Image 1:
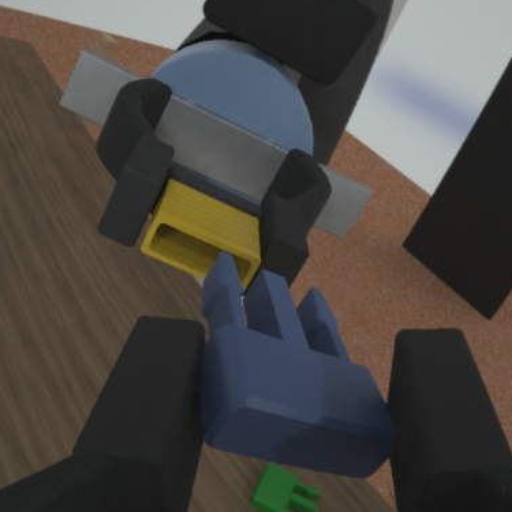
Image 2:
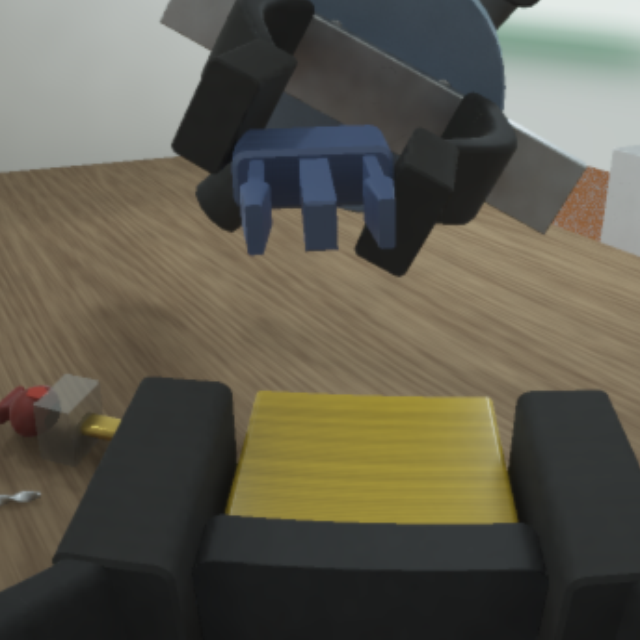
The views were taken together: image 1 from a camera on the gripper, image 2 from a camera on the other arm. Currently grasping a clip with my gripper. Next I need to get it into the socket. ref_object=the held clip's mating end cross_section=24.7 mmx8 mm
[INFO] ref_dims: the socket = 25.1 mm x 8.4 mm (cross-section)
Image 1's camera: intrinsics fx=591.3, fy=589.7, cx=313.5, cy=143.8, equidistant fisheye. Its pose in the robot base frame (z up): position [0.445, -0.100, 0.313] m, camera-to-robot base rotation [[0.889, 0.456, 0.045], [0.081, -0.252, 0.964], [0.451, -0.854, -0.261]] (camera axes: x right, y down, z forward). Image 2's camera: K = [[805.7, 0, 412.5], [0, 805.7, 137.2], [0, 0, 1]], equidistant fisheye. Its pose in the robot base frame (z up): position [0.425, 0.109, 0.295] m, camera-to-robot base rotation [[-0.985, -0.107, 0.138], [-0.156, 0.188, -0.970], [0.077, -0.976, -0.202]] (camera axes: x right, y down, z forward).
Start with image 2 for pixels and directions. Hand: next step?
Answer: Swing the clip's back end 8° right, pivoting on its tip. Twist it 2° counterclockwise, as seen from its back end. Shift the clip 9.9 mm right and 14.2 mm away from the camera. Then slide it straight in.
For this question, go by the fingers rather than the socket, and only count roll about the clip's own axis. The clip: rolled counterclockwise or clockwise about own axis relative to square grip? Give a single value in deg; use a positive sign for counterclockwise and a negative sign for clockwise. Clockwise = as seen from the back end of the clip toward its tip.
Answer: -29
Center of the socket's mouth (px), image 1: (200, 256)
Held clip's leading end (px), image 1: (263, 287)
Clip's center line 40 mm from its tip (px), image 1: (309, 444)
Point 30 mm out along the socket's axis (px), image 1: (191, 325)
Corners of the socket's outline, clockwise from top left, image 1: (160, 221), (253, 262), (239, 288), (147, 248)
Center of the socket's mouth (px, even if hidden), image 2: (373, 434)
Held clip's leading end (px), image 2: (321, 227)
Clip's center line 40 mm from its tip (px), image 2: (309, 153)
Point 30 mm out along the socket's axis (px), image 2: (376, 322)
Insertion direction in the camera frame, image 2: [0.03, 0.24, -0.97]
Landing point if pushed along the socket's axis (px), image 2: (300, 322)
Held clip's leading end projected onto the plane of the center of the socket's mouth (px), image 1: (259, 220)
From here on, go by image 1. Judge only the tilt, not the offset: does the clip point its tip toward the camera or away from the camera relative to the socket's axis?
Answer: Toward
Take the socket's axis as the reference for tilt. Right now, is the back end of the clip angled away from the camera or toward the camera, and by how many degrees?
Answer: Away from the camera, 3 degrees
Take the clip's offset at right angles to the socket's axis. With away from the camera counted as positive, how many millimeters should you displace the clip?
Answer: 10.5 mm
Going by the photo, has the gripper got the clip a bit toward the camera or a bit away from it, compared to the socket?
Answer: A bit toward the camera, 10.5 mm.
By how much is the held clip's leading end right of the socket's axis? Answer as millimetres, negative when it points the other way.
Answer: 13.8
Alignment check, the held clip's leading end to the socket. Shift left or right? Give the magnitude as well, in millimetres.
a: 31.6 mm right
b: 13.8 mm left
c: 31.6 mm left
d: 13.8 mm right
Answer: b
